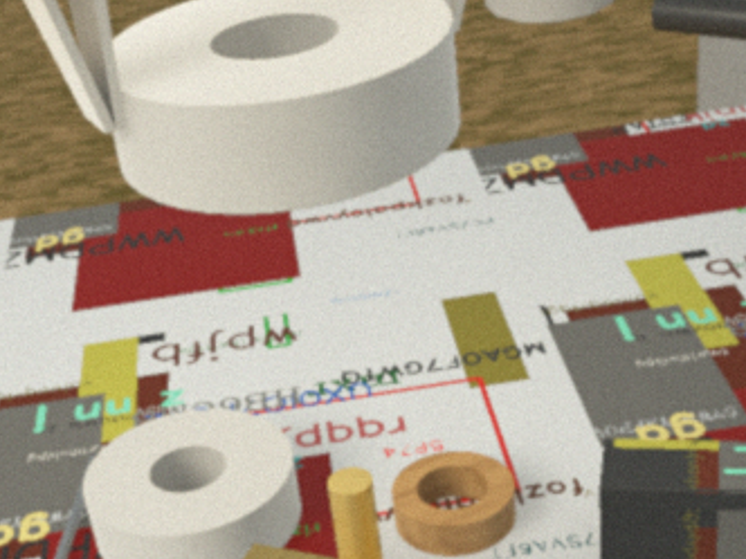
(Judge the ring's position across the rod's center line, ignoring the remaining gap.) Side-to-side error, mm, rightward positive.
-2 mm

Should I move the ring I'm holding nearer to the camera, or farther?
I should move it nearer.

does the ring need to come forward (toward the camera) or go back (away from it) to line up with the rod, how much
forward, 4 mm
